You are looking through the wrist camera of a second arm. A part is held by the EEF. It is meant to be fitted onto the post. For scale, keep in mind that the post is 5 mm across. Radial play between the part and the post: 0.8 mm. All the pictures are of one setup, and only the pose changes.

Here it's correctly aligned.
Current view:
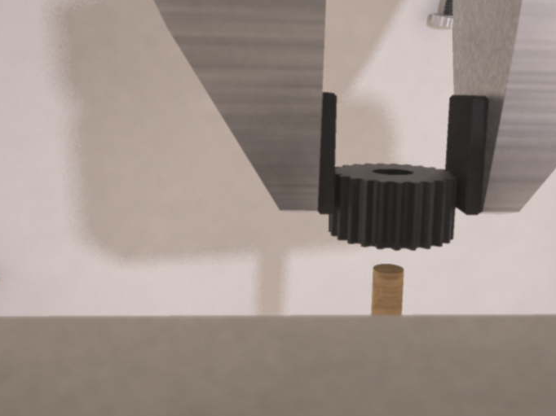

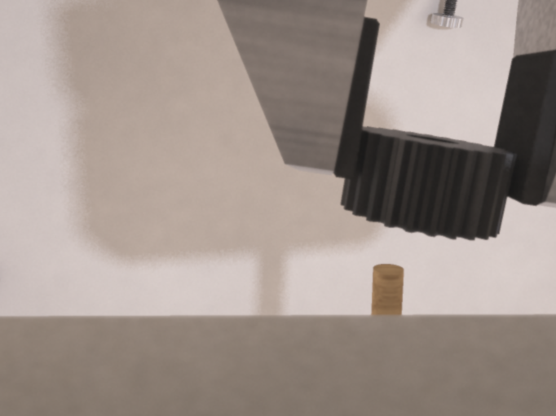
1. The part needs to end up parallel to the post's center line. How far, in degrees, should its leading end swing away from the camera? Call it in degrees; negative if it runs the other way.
+1

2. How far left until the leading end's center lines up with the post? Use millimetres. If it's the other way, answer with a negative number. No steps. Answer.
+4

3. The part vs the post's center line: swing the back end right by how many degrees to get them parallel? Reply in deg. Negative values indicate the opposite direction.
-7

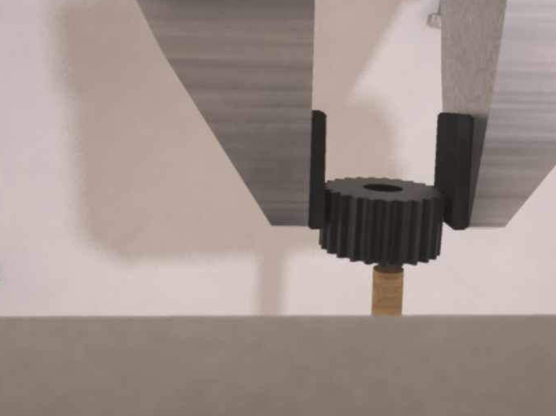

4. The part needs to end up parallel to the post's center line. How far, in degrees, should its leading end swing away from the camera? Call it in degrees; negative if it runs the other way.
0

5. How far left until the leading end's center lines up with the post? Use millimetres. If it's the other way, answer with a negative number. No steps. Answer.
-2

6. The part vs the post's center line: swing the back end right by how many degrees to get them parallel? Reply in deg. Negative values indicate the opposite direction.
-1

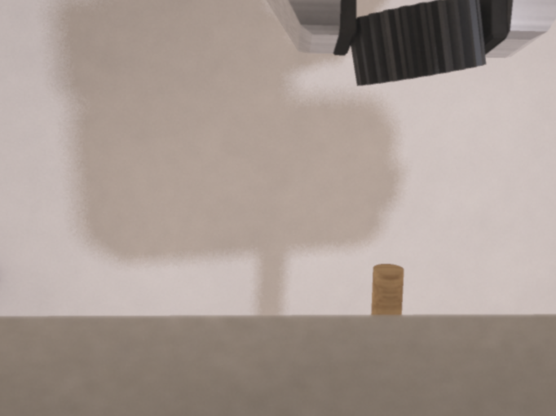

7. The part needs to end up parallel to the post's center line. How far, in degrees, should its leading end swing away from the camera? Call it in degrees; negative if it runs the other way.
-3

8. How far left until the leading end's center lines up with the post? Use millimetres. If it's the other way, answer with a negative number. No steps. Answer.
+3

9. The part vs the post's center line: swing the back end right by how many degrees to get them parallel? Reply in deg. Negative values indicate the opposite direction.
+10

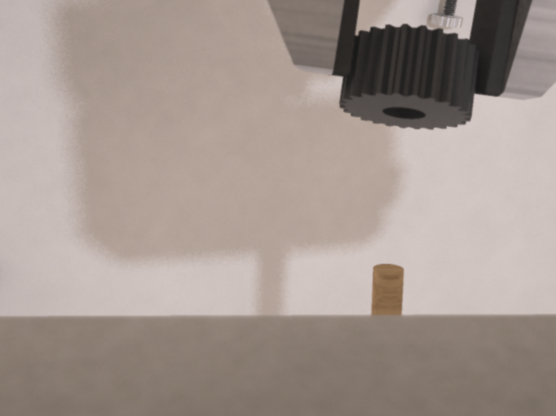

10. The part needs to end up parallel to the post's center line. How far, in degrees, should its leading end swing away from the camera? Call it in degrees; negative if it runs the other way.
+17

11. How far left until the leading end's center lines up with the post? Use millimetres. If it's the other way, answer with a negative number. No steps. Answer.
+1

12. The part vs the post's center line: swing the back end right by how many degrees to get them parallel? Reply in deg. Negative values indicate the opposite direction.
-5

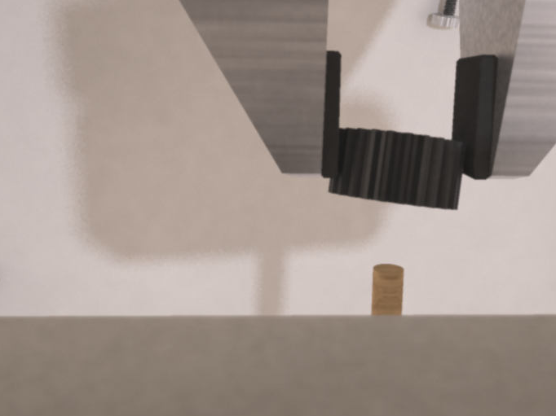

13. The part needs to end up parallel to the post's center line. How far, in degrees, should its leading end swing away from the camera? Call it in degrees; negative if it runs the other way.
+10

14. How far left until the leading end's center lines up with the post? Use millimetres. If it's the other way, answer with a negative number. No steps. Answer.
0

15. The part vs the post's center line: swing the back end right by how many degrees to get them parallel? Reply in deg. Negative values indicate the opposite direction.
-5

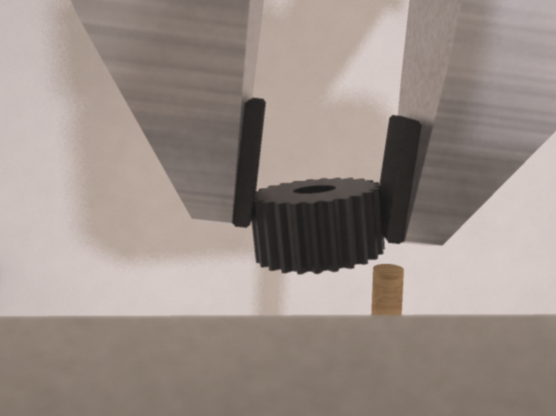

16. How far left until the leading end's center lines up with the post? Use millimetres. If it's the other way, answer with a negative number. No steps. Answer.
-11

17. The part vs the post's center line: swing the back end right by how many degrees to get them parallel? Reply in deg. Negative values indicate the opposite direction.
+6
